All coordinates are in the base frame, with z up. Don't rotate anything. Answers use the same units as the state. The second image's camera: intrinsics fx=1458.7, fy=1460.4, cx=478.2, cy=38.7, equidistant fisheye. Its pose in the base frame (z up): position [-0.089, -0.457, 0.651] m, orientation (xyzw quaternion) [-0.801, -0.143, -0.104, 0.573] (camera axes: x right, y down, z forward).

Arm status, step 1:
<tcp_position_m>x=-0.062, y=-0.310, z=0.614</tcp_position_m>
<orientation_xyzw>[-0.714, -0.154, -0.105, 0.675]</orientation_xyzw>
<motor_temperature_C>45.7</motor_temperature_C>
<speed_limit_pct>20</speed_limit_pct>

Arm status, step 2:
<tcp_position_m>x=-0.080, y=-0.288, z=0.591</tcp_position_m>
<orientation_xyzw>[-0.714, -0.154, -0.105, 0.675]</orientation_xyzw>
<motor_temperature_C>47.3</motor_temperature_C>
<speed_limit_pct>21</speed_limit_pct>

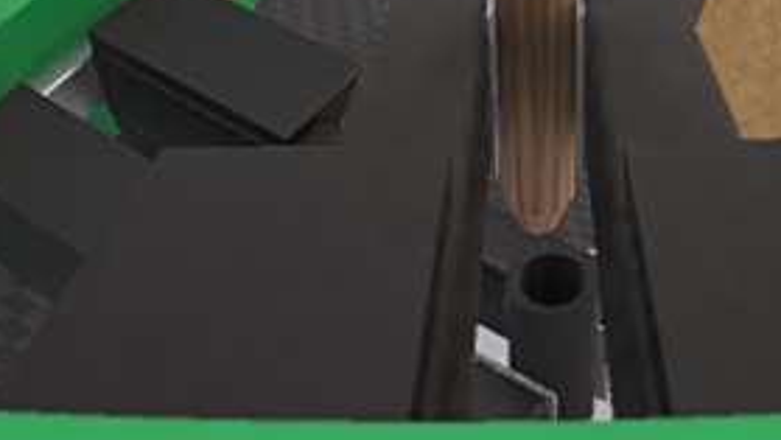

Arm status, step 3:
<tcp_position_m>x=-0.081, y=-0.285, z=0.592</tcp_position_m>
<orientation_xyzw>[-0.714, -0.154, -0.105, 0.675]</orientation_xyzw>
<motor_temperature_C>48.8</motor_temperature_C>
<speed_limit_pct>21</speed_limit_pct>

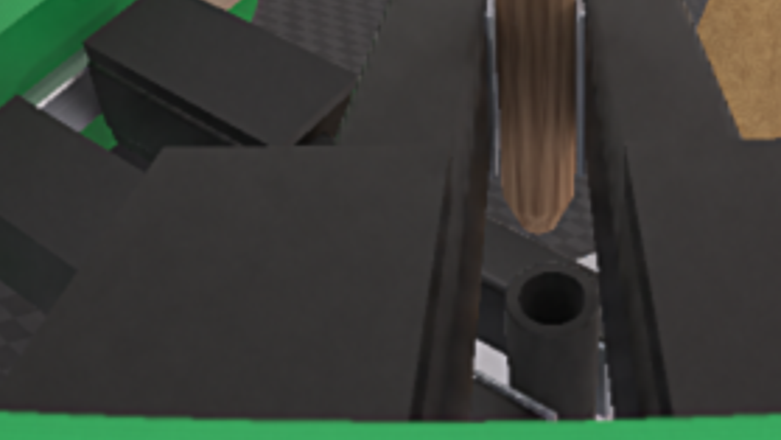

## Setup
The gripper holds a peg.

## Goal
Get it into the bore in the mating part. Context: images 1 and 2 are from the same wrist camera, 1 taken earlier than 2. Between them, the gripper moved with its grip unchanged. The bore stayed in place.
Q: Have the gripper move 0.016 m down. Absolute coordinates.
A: x=-0.081, y=-0.285, z=0.576
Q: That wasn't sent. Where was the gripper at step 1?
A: x=-0.062, y=-0.310, z=0.614
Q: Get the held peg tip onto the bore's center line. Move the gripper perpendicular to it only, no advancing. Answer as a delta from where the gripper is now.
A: x=0.001, y=0.001, z=0.001
